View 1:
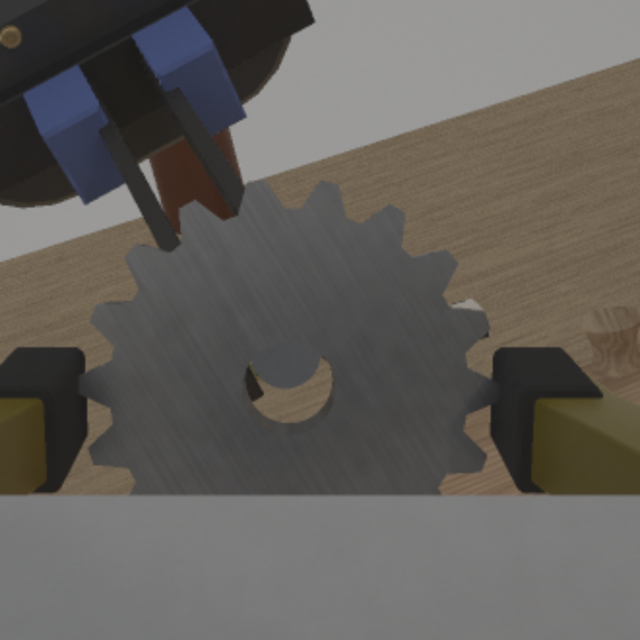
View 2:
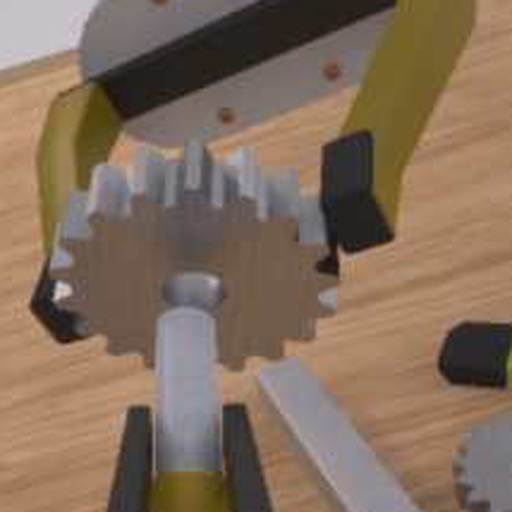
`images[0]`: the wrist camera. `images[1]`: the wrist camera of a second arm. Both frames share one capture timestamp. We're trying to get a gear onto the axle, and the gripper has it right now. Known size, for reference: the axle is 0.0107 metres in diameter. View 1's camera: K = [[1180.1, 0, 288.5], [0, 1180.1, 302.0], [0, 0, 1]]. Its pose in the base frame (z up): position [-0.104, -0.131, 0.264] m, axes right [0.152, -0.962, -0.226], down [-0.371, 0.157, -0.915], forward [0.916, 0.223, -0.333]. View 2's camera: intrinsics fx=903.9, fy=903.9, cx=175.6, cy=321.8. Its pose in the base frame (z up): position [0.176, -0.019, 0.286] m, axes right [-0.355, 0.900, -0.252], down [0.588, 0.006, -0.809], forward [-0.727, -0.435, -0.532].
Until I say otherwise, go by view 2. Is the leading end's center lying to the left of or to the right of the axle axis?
right
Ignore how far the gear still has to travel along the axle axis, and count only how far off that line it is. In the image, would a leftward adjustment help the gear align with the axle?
Yes
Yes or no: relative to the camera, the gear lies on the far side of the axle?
Yes
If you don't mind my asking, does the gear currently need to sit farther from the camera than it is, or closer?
closer
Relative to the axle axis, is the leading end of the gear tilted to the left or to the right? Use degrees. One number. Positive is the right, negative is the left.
-4
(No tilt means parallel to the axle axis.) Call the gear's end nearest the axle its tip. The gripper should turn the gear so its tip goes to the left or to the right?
So the tip goes to the right.
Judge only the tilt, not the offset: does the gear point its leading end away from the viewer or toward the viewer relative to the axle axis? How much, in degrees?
2 degrees away
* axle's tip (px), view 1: [285, 353]
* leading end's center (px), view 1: [288, 379]
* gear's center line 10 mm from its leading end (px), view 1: [288, 387]
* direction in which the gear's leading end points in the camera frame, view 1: [0.00, -0.03, 1.00]
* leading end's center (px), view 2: [193, 293]
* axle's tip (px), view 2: [185, 326]
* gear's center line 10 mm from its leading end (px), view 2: [195, 254]
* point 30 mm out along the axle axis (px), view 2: [183, 212]
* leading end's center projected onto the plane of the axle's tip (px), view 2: [195, 335]
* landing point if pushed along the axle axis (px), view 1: [284, 373]
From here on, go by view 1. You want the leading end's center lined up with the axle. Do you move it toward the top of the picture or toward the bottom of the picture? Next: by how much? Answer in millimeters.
3.1 mm up
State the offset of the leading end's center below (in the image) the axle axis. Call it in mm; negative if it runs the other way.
3.1
